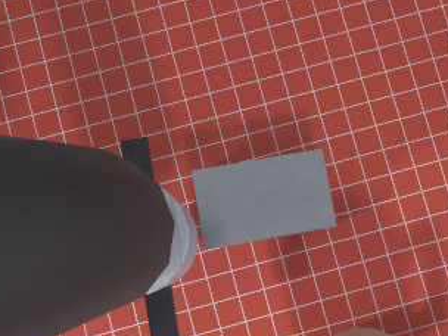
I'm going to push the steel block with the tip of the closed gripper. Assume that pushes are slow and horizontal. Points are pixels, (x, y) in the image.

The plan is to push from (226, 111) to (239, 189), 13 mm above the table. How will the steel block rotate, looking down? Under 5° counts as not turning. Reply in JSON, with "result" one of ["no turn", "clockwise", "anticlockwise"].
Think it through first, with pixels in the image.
In the image, it goes mostly down.
The center of mass is at (262, 200).
The push's line passes left of the center of mass.
Pushing down, left of the center of mass, turns it counterclockwise.
Answer: {"result": "anticlockwise"}
